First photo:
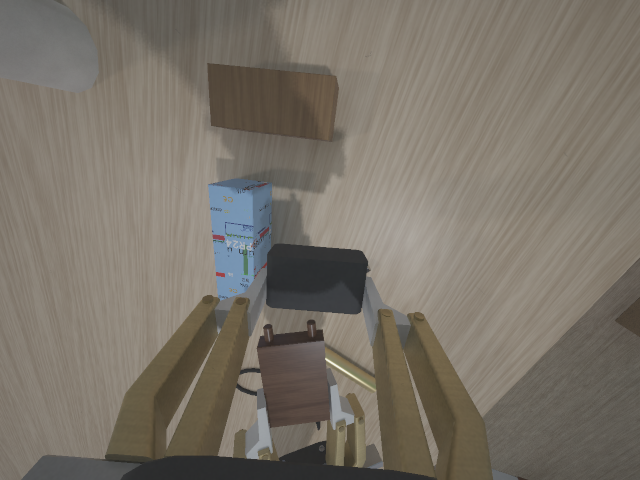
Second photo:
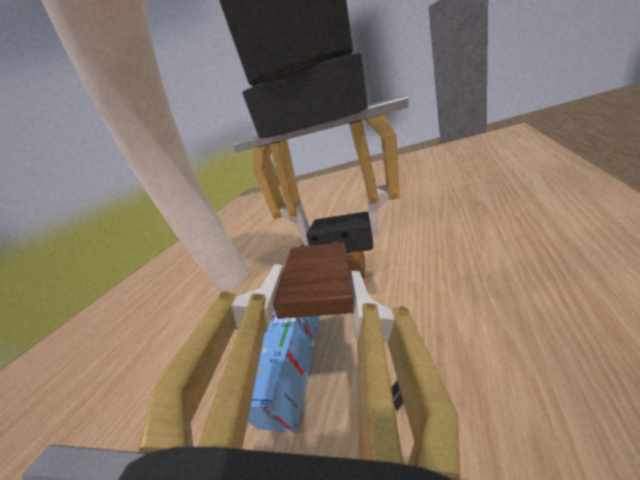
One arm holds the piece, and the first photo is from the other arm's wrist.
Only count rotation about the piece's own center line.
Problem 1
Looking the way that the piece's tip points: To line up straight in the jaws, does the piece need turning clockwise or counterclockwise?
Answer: clockwise
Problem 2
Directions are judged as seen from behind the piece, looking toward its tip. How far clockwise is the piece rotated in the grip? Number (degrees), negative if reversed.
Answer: -12
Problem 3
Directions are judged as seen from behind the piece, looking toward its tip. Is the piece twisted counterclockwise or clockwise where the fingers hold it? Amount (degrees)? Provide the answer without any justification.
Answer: counterclockwise, 12 deg
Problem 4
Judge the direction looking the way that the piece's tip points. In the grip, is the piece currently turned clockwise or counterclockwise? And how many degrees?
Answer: counterclockwise, 12 deg
